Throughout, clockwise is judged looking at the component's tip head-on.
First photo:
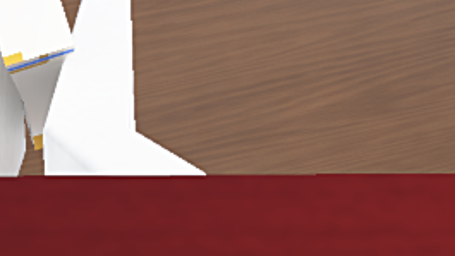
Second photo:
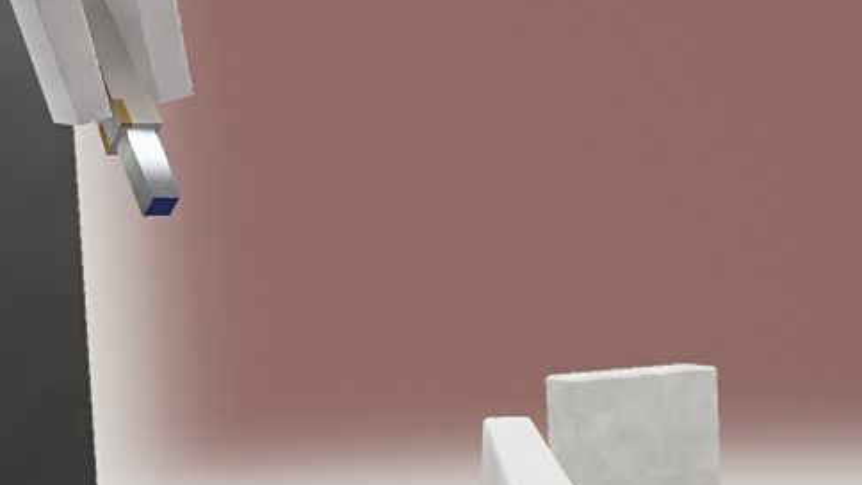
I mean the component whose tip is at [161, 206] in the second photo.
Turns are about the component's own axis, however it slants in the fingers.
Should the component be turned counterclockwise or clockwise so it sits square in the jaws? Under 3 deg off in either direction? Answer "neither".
Counterclockwise

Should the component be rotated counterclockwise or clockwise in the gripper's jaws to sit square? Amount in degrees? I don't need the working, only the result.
19 deg counterclockwise
